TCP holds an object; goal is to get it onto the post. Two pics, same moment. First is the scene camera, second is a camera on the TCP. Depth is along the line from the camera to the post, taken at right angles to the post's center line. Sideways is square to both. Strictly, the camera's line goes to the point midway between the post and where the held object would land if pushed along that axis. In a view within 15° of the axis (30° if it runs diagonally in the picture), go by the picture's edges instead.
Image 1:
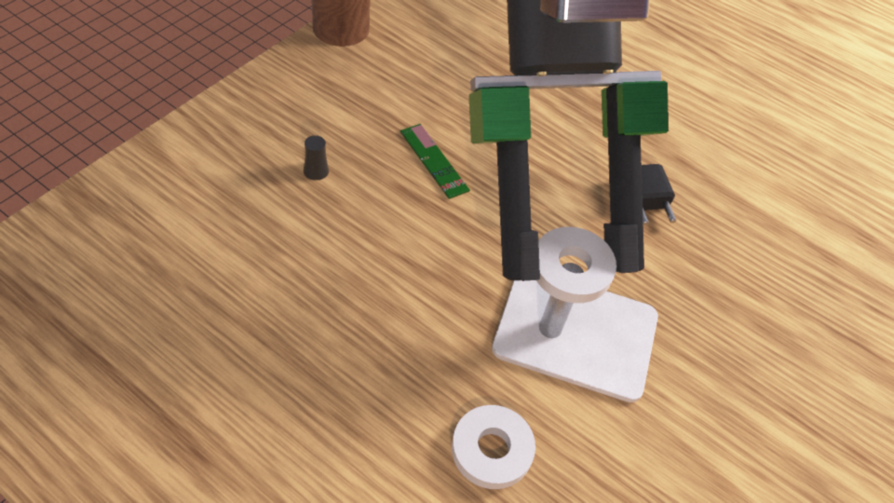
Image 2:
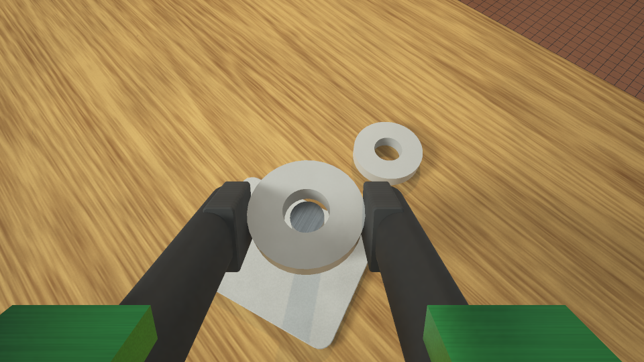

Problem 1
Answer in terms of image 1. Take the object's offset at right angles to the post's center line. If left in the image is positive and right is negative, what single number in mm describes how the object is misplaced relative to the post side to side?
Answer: +0.8 mm

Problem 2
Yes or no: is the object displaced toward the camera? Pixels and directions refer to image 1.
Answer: No
